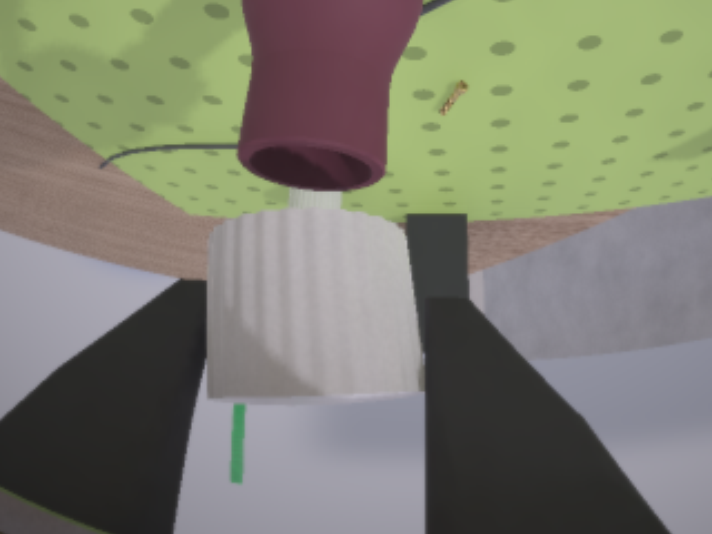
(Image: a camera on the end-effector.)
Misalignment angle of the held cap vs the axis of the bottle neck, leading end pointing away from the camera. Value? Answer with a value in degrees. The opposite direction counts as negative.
8
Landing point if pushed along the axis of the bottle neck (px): (313,174)
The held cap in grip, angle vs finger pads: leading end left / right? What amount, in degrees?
Left, 8°
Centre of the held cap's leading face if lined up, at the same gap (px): (303,242)
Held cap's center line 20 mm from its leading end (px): (315,370)
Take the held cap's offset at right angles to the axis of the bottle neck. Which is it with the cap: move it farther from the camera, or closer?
Move it closer to the camera, 2.1 mm.
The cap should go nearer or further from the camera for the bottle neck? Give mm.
Nearer, 2.1 mm.
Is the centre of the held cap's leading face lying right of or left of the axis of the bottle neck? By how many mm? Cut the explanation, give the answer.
Right, 0.6 mm
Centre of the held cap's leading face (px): (307,245)
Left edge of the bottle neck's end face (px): (239,159)
